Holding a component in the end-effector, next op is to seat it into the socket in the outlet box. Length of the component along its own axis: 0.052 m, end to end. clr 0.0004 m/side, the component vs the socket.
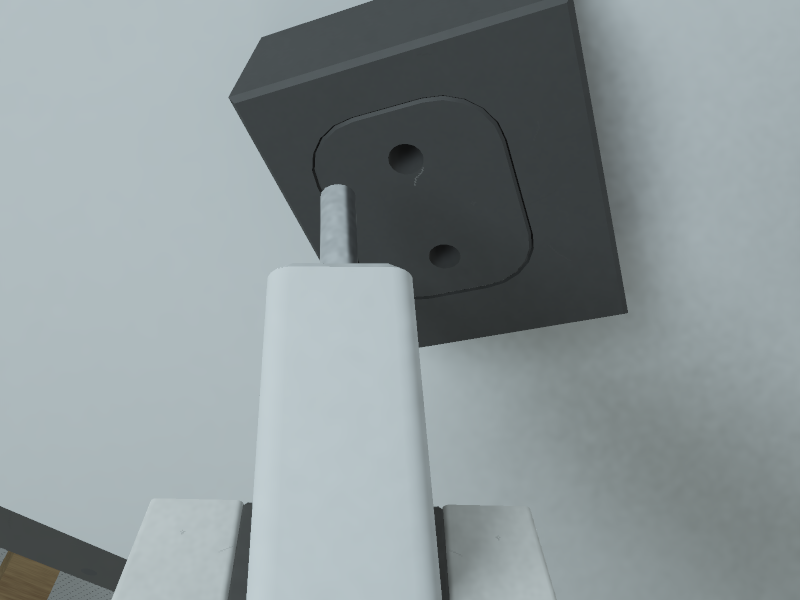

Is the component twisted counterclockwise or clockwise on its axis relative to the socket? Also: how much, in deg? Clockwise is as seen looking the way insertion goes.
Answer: 25° clockwise
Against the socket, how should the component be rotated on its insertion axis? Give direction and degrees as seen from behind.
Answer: Anticlockwise 25°
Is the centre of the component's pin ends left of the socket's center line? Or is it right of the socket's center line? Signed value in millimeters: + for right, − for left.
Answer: -11.9
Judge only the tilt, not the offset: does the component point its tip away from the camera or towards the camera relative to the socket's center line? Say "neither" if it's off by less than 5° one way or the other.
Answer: towards
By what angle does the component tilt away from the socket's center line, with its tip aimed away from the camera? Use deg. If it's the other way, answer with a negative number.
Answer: -8
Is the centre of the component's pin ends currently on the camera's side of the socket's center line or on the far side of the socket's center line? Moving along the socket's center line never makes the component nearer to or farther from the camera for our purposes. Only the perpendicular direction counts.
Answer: camera's side
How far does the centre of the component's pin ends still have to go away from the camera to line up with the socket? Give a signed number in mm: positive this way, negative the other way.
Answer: 1.2
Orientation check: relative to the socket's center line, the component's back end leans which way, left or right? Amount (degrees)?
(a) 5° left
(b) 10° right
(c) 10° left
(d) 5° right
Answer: b
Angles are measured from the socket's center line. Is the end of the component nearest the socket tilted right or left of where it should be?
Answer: left
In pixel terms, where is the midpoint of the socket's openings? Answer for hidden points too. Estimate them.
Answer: (426, 210)
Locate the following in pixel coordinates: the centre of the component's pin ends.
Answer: (337, 243)
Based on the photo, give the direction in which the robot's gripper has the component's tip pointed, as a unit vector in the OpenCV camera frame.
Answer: [-0.06, -0.81, 0.59]
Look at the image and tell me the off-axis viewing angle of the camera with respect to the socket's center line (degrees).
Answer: 37
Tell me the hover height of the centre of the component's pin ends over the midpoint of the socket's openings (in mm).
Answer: 12.2
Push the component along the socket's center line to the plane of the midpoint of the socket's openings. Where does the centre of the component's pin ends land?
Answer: (349, 190)
